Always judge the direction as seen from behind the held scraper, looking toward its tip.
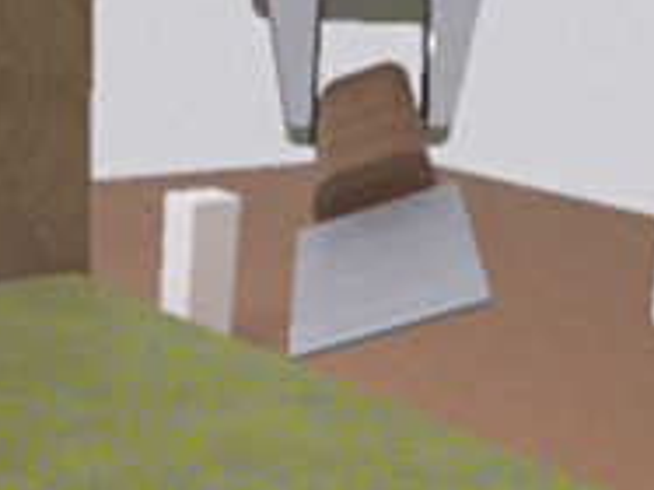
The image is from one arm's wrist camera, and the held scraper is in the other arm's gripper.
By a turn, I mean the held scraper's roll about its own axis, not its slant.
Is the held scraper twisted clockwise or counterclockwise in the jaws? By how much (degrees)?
18° clockwise

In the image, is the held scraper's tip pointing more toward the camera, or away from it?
Toward
